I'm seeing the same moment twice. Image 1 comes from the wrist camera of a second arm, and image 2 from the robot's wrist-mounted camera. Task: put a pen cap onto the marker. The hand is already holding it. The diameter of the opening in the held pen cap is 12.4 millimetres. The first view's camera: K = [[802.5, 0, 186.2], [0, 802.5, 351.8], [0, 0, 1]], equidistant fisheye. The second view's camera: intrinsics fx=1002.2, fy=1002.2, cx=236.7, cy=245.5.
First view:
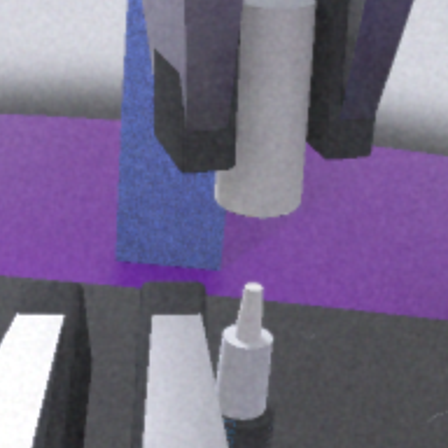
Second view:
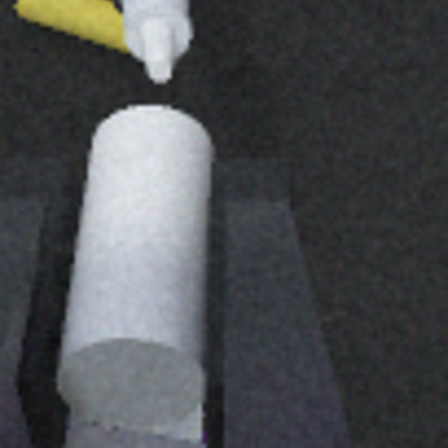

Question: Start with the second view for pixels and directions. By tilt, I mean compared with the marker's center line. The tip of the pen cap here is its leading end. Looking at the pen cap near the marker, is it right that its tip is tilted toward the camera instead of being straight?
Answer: Yes
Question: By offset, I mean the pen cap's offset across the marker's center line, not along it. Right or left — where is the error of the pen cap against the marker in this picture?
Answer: Left
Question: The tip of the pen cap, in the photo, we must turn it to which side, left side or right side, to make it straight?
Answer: left
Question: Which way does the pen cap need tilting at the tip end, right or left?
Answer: Left
